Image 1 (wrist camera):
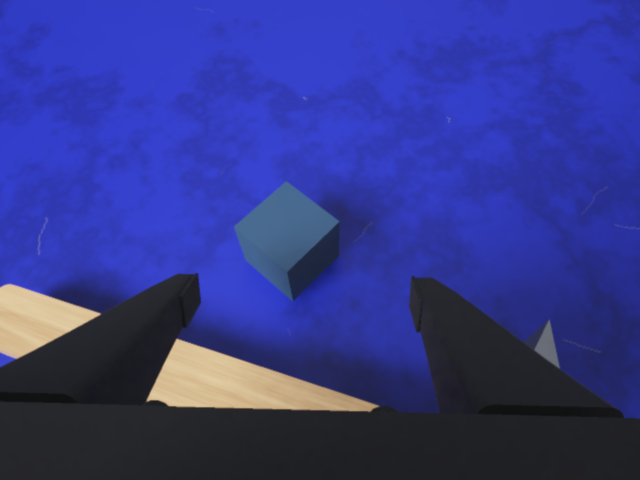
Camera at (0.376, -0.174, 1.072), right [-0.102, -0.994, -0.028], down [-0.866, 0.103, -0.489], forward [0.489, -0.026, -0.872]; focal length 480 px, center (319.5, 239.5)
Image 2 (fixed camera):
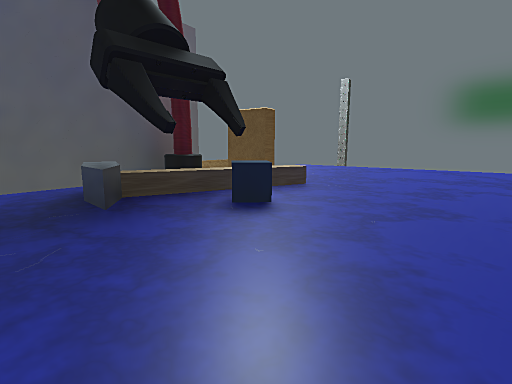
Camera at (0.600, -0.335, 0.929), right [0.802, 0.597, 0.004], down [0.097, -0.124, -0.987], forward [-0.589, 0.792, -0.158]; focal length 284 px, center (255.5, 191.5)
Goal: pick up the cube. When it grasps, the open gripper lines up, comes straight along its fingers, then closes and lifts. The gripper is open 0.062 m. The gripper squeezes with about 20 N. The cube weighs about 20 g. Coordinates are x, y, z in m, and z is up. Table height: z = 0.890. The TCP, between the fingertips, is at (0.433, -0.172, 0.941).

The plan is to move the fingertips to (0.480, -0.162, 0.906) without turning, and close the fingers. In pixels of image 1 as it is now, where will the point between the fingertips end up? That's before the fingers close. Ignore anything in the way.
(274, 222)

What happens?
It's held firmly, and lifts cleanly.
